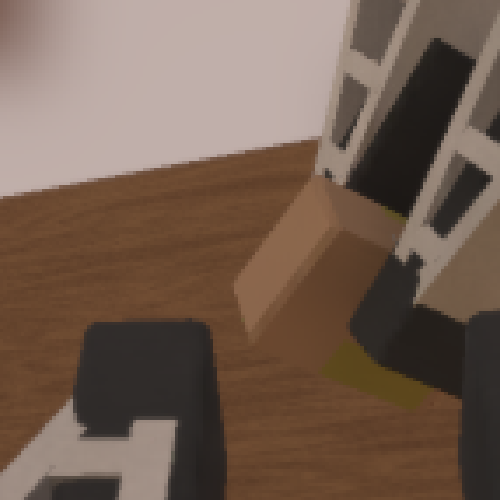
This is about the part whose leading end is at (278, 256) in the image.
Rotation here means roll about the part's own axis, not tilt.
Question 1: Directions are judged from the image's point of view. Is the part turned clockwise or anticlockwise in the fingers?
Clockwise
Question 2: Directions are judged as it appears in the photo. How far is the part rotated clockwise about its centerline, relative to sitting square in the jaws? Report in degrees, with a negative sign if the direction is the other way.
12
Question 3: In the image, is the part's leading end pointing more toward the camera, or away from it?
Toward
